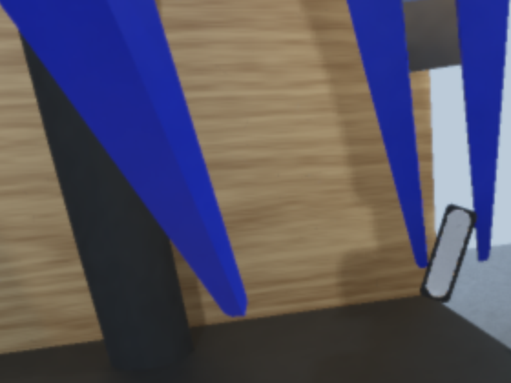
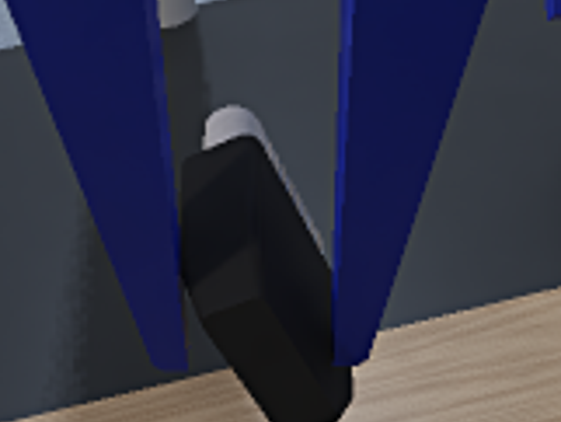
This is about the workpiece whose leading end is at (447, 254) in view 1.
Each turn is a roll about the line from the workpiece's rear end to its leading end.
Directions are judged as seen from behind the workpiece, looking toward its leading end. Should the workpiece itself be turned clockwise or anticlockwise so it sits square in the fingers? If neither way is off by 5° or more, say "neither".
Clockwise

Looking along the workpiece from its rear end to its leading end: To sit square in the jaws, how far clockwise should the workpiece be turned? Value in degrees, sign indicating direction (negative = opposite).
24
